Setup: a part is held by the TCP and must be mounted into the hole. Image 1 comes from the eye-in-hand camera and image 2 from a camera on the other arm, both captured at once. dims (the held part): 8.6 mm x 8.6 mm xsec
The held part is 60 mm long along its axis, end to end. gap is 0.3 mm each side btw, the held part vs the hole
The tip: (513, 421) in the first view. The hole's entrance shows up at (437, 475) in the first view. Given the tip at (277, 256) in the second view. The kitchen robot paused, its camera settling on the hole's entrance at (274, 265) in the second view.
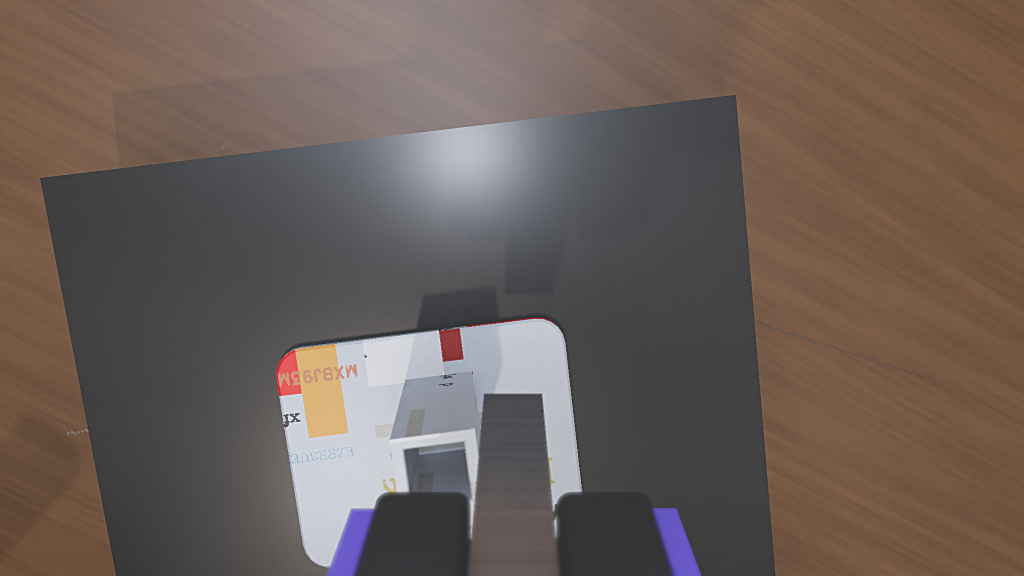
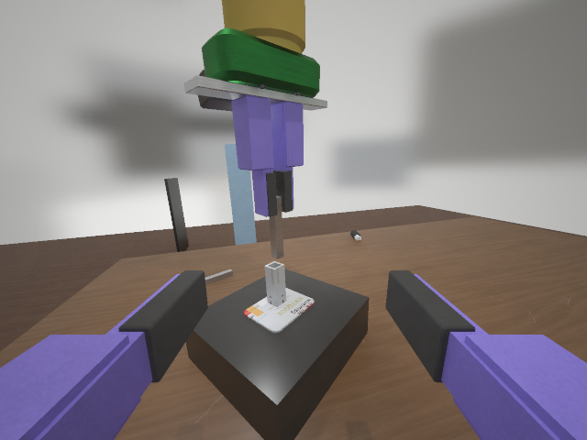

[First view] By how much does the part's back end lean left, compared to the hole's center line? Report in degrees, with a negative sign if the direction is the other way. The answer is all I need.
3
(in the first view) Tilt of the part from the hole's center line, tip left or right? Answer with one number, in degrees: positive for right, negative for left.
3
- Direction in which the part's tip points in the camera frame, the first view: [0.00, -0.22, 0.97]
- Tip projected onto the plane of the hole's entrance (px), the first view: (512, 416)
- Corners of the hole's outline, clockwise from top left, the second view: (267, 265), (274, 262), (281, 264), (274, 268)
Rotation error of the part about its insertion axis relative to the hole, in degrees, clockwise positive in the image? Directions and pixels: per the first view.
+7
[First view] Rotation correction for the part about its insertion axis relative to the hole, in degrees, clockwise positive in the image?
-7
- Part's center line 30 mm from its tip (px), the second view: (276, 227)
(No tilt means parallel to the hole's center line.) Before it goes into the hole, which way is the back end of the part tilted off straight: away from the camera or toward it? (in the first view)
The back end is tilted 5° away from the camera.
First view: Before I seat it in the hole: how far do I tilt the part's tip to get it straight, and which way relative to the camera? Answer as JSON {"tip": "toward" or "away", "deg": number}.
{"tip": "away", "deg": 5}
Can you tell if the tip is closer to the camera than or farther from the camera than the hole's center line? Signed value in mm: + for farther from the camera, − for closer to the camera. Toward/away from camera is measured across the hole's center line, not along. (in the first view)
-9
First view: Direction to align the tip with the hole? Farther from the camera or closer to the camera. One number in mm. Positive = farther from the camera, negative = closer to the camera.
9
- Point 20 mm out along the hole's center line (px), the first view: (433, 526)
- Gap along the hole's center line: 3 mm
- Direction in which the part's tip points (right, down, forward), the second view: [0.02, 0.94, 0.33]
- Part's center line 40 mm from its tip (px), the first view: (513, 553)
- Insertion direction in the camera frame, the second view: [0.04, 0.97, 0.24]
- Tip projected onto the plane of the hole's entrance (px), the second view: (277, 258)
